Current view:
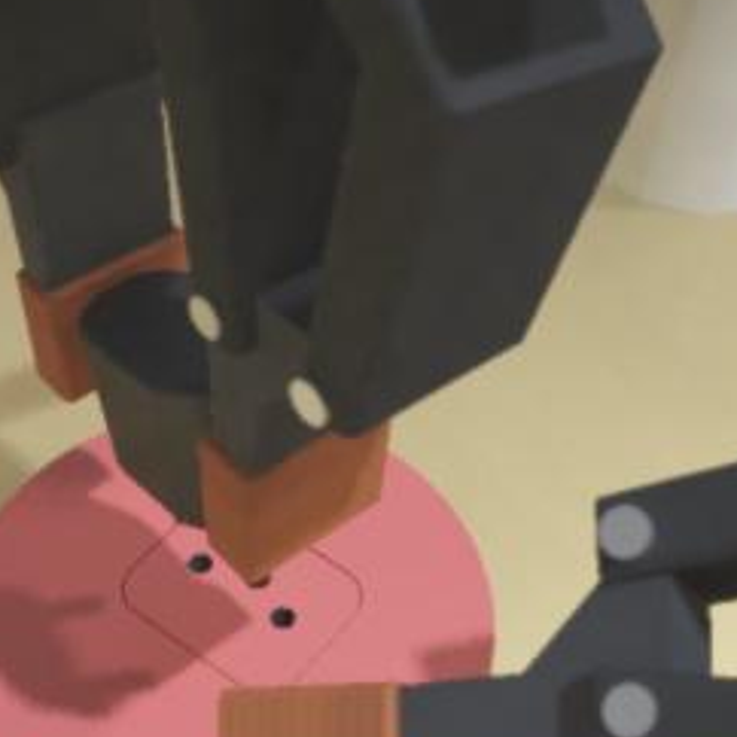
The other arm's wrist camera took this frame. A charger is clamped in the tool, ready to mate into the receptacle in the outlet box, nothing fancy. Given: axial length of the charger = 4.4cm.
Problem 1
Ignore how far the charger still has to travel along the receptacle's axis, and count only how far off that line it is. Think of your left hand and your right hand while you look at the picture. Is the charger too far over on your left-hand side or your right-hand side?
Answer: It's too far over on the left-hand side.
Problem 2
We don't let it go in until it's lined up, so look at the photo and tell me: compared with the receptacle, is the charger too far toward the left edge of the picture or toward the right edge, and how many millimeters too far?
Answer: Toward the left edge, 2.9 mm
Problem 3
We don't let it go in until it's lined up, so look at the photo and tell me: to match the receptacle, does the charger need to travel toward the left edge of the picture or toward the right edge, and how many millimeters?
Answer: Toward the right edge, 2.9 mm
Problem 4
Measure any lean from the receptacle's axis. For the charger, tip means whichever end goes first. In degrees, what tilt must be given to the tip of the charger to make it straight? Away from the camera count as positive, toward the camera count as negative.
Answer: +5°
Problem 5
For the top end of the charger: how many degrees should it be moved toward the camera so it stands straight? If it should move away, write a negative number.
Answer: +5°
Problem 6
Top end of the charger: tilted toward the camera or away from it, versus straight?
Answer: Away
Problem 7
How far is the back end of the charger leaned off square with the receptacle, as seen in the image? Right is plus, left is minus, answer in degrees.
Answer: -5°
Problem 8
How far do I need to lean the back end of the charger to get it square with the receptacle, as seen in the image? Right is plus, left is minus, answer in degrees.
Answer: 5°
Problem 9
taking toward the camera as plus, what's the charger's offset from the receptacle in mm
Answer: +5.7 mm
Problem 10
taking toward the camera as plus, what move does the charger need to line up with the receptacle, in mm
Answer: -5.7 mm
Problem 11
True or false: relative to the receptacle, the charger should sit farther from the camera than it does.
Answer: True
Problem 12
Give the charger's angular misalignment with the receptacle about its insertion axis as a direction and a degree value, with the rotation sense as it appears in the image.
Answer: clockwise 12 deg
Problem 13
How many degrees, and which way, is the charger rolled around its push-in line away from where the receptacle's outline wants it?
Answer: 12° clockwise.
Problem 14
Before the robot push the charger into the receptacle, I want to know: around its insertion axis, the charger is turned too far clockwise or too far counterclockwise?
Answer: Too far clockwise
